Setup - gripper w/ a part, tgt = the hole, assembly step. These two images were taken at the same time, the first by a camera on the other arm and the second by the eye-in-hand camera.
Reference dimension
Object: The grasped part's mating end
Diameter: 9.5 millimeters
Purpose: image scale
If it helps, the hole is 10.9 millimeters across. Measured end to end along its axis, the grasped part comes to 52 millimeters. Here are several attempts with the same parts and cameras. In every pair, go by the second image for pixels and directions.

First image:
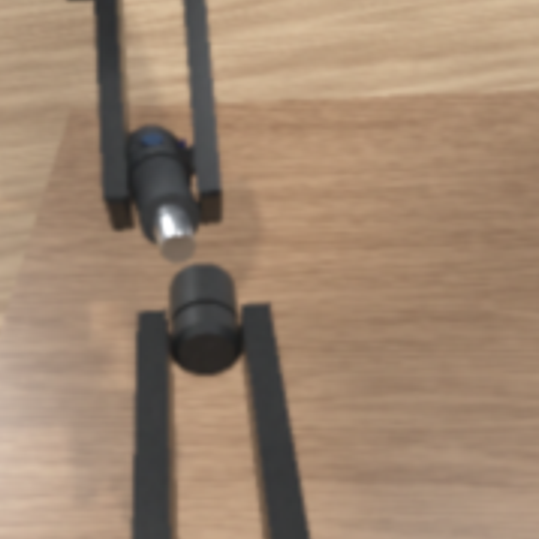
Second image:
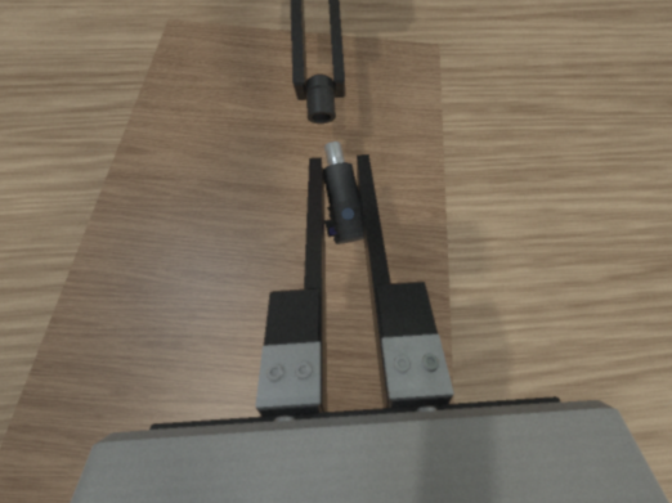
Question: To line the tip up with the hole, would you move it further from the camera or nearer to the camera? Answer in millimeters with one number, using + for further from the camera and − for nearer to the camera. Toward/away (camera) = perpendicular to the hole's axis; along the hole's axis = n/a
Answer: 1.4
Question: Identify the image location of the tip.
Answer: (332, 145)
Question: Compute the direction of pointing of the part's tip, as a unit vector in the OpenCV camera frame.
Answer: [-0.20, -0.94, 0.26]

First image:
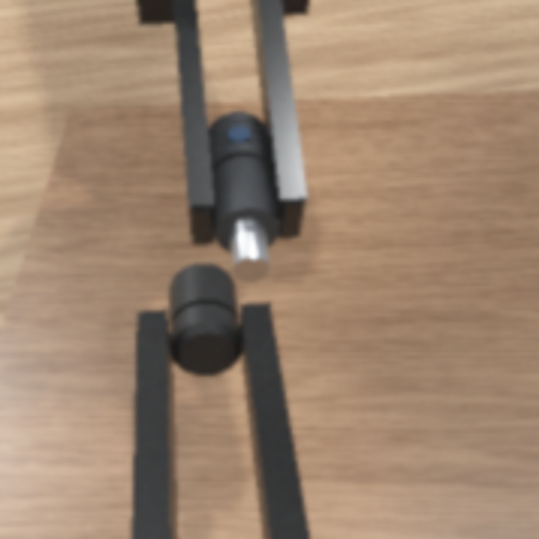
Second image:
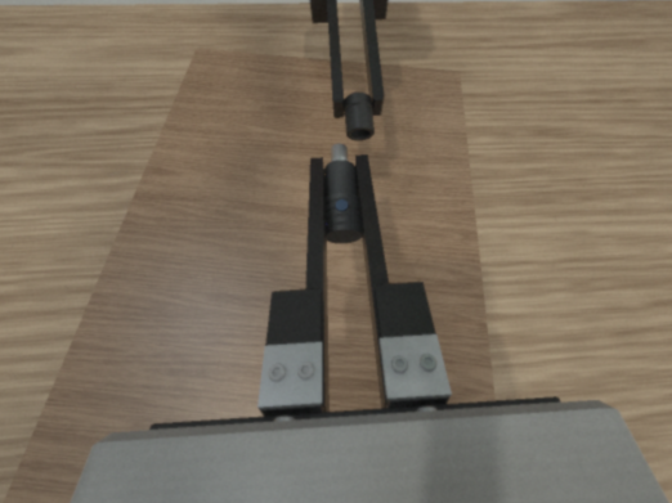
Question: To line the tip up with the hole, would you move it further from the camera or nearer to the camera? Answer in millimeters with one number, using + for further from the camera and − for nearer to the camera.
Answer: -0.1
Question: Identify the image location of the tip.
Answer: (339, 148)
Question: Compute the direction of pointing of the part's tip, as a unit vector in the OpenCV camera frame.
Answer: [-0.05, -0.85, 0.52]

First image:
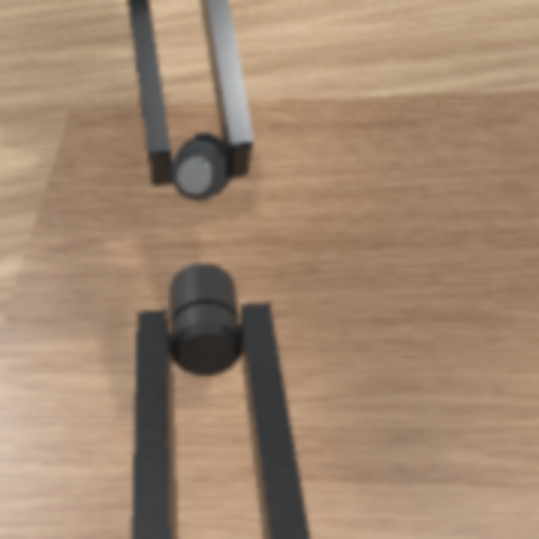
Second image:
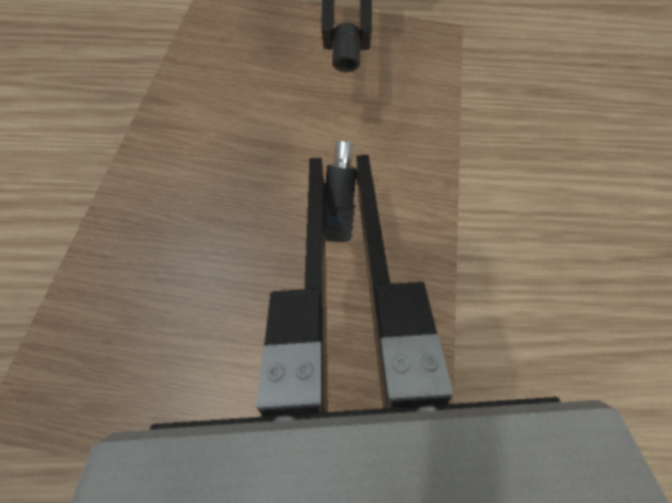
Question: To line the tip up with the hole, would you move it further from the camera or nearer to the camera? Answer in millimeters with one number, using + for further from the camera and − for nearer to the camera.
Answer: 3.5
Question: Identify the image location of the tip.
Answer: (344, 141)
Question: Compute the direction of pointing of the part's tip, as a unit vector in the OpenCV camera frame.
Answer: [0.10, -0.98, -0.14]

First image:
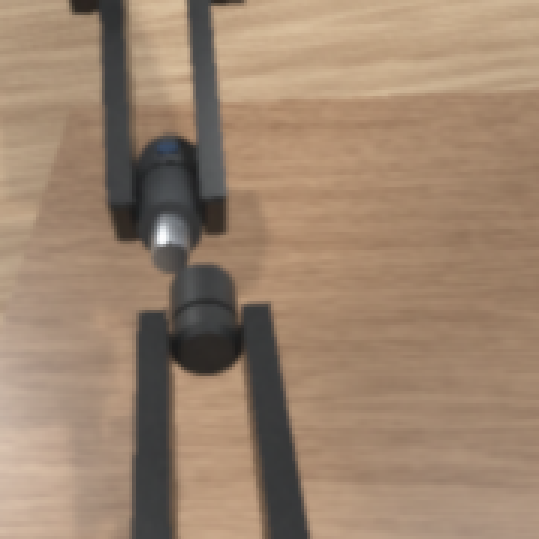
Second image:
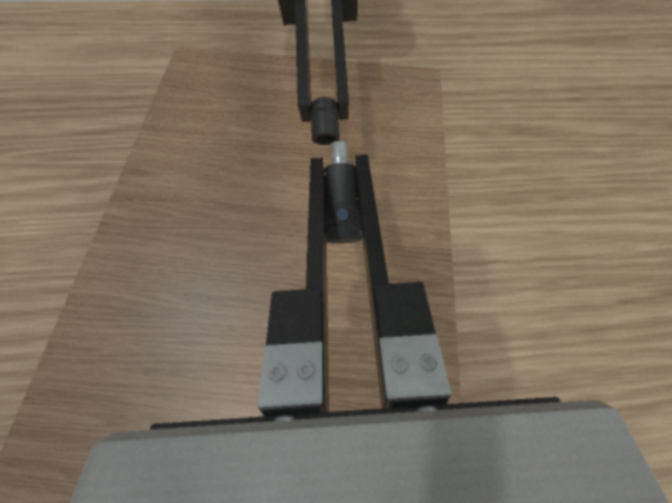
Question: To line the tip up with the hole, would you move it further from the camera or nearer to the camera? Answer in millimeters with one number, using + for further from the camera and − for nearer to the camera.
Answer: 5.7
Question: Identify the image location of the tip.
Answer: (338, 144)
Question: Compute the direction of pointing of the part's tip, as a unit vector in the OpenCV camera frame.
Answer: [-0.05, -0.96, 0.28]
